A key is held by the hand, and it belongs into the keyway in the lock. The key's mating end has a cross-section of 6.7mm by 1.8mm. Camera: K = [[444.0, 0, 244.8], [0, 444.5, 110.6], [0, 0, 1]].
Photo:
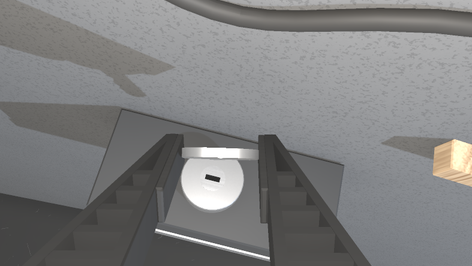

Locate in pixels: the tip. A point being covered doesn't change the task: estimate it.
(216, 157)
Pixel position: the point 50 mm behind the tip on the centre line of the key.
(221, 153)
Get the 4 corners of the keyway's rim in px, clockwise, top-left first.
(206, 174), (220, 177), (219, 182), (204, 178)
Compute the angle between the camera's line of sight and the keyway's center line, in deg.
12°
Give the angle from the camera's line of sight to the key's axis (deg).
2°
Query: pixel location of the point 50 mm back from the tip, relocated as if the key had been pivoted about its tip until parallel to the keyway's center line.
(222, 116)
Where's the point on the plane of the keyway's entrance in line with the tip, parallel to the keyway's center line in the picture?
(213, 177)
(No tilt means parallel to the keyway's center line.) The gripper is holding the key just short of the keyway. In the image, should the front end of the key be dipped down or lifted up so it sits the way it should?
down
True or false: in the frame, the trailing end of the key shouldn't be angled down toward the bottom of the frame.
True
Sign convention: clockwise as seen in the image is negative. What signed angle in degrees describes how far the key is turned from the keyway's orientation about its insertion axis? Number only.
13
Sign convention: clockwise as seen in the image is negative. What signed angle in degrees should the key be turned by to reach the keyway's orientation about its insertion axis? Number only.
-13
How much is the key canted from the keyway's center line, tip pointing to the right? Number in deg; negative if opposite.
0
